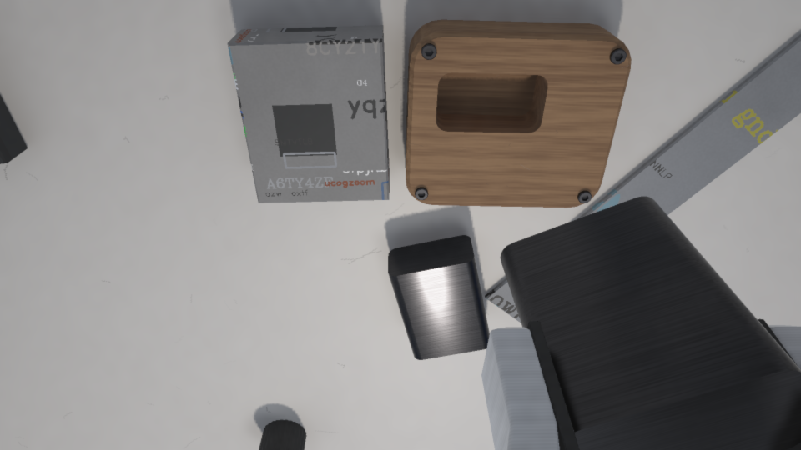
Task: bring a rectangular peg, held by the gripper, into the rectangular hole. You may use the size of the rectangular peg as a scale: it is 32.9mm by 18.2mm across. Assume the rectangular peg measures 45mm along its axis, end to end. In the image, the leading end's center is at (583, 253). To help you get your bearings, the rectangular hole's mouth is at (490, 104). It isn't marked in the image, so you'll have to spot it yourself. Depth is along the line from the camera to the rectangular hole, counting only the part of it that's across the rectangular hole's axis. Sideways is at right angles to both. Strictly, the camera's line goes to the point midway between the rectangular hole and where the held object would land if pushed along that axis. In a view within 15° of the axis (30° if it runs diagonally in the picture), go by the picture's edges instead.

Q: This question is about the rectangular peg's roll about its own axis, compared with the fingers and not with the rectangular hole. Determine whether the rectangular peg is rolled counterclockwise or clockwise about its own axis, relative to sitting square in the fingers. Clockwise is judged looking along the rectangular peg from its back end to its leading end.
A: counterclockwise

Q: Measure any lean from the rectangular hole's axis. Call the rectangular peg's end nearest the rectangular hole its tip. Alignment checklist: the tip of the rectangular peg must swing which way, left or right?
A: right

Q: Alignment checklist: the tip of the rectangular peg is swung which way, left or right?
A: left

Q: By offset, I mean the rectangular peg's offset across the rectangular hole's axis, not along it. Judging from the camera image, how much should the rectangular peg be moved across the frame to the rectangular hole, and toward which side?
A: 5.3 mm toward the left

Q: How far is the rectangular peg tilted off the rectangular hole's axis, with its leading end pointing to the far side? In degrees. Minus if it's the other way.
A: -1

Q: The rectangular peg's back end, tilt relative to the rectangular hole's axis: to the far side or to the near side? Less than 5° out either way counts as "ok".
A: ok

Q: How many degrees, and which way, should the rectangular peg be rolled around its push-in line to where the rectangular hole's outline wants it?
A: 25° clockwise.

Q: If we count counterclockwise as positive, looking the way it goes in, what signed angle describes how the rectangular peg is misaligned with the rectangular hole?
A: 25°

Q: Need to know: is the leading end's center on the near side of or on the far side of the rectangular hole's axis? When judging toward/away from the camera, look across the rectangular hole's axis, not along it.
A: far side

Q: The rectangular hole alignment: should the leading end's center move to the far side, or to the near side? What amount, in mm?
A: 11.8 mm to the near side

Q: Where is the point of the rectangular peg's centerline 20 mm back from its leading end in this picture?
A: (618, 318)

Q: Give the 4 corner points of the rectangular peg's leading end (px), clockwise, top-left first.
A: (495, 248), (654, 190), (668, 258), (520, 308)

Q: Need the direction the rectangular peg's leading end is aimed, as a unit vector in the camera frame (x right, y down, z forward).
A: [-0.04, -0.54, 0.84]

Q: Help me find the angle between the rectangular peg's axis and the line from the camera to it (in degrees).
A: 41

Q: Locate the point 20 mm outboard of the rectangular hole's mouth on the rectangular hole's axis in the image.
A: (501, 129)

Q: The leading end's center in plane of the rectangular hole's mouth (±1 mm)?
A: no

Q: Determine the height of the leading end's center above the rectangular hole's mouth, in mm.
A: 68.5

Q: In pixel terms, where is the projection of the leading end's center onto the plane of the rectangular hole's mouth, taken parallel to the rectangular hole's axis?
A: (521, 127)

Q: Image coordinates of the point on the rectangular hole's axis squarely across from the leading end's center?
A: (539, 222)

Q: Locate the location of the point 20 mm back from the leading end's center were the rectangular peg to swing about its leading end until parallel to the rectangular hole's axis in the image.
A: (615, 318)

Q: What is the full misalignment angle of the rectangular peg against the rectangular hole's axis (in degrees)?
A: 2
